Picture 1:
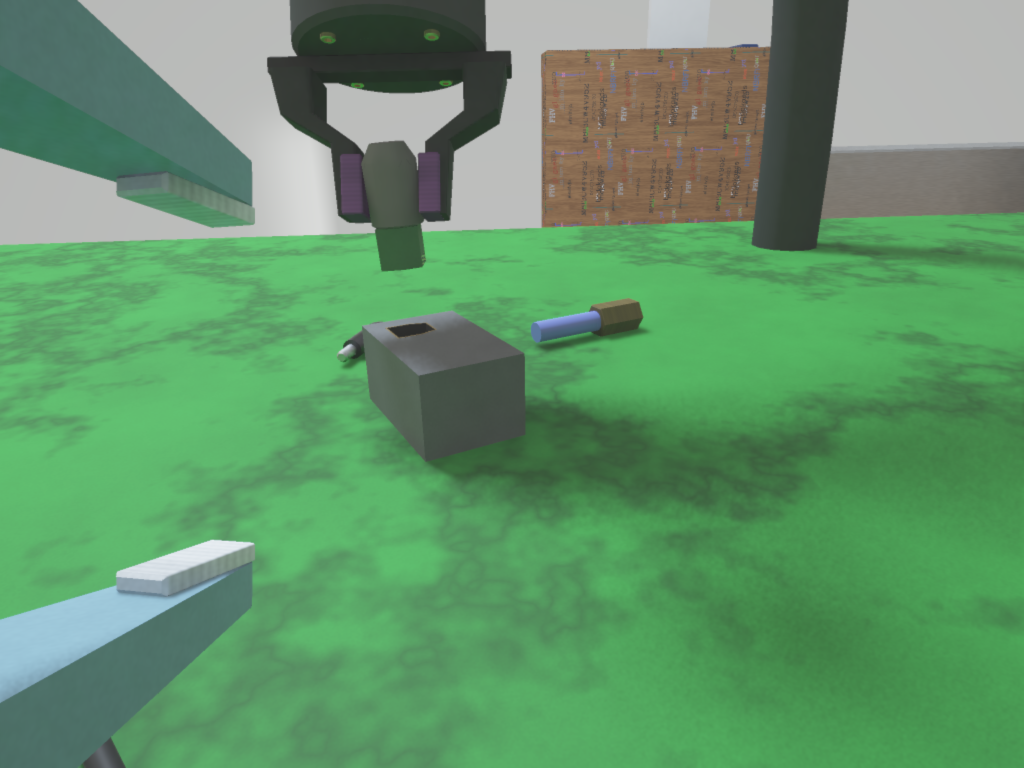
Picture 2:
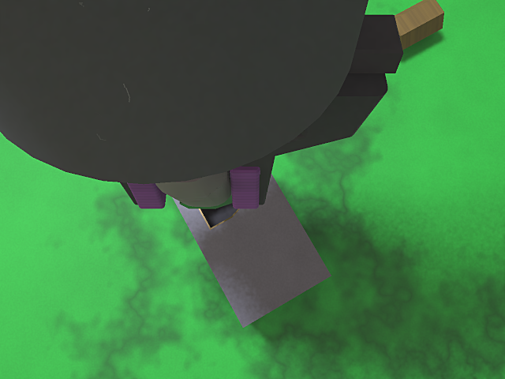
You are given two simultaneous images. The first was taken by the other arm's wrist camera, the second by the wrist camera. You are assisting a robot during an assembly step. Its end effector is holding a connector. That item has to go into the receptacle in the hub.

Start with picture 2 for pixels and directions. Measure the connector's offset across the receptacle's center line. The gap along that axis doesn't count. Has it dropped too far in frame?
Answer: No

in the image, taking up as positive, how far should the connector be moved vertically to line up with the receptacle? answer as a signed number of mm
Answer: -1.3 mm

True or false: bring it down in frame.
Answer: True

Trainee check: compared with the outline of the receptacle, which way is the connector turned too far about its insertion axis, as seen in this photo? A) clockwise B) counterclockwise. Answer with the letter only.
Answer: A

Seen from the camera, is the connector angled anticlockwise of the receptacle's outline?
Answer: No

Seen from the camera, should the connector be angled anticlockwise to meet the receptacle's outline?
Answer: Yes

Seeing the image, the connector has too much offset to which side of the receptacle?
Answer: The left

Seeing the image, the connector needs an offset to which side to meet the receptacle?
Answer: The right

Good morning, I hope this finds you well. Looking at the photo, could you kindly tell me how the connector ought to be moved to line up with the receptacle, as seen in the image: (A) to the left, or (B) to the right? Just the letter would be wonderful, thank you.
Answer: B

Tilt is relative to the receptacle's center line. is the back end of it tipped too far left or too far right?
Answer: left

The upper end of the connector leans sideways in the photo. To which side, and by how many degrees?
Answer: Left, 4°
